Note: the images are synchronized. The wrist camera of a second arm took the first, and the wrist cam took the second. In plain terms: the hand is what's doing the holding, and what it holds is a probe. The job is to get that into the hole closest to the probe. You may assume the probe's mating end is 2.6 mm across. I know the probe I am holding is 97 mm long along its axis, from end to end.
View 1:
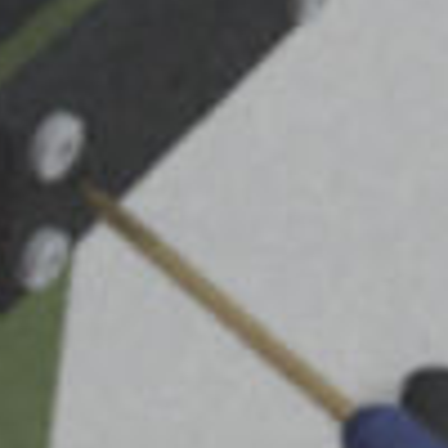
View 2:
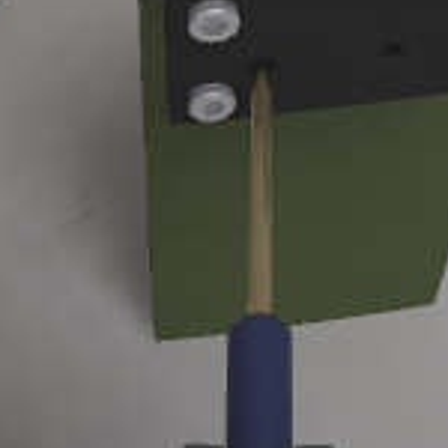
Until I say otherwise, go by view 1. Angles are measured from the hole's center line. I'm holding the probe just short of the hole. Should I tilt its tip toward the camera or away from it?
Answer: Toward the camera.
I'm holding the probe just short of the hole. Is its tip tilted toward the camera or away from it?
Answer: Away from the camera.
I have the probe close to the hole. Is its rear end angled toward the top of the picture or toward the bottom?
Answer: Bottom
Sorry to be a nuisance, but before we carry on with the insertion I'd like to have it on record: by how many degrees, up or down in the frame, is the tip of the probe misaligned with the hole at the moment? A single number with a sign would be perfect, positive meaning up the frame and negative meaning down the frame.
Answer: +9.6°
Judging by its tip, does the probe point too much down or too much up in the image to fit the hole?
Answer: up
